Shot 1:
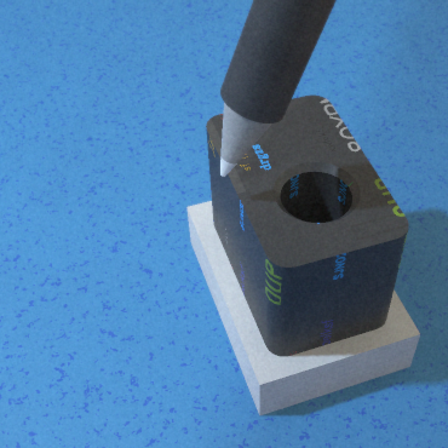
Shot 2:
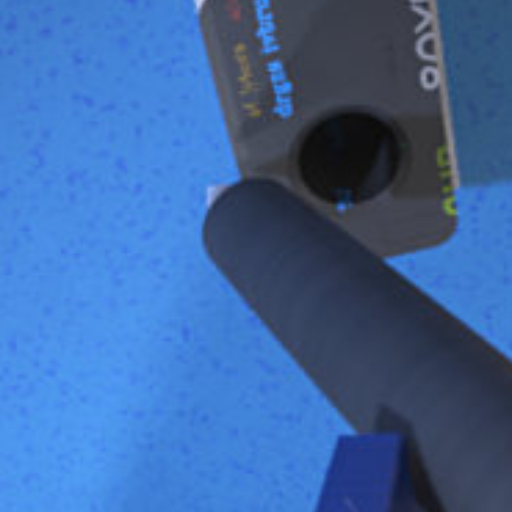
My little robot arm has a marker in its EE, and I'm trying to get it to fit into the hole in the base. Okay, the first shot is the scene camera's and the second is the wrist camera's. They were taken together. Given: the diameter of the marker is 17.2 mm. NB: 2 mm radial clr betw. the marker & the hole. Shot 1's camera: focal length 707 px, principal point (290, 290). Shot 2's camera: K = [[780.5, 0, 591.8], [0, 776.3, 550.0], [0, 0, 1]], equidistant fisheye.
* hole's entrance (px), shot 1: (316, 191)
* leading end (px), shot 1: (223, 174)
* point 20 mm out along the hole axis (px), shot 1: (321, 137)
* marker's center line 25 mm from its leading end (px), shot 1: (254, 98)
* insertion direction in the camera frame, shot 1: [-0.03, 0.61, 0.79]
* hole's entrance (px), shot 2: (349, 162)
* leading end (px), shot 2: (212, 189)
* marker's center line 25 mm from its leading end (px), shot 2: (253, 228)
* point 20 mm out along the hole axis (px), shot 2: (356, 199)
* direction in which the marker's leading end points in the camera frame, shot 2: [-0.63, -0.61, 0.48]
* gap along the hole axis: 9.6 mm
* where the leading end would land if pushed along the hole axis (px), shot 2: (217, 172)
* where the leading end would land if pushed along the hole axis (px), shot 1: (224, 199)
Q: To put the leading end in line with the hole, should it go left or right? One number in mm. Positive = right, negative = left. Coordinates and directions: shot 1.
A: 26.4
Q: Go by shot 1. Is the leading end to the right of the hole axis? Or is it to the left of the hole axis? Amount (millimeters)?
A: 26.4 mm left
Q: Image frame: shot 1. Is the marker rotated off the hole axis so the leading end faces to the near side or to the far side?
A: near side
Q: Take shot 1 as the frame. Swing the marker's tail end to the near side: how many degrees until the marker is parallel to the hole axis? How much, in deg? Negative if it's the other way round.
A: 7
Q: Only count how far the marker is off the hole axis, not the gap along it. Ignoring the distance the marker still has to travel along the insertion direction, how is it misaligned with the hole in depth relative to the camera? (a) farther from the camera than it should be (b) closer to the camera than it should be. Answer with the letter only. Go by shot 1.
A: b
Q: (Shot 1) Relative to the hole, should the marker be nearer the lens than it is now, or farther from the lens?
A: Farther
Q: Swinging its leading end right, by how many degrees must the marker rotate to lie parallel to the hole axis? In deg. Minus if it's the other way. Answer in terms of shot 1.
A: 20
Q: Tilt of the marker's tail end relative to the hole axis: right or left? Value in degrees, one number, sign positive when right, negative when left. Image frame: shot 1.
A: 20
